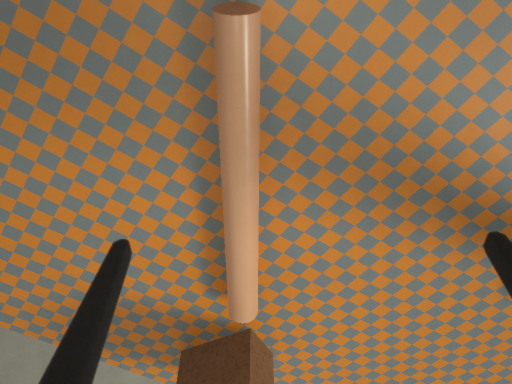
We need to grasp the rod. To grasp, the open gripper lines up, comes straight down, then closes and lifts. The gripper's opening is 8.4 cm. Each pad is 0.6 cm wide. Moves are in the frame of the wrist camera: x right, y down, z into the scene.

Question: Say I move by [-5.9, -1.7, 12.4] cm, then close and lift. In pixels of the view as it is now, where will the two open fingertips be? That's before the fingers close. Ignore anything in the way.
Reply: [84, 184] and [246, 181]

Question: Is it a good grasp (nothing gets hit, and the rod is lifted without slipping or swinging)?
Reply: No
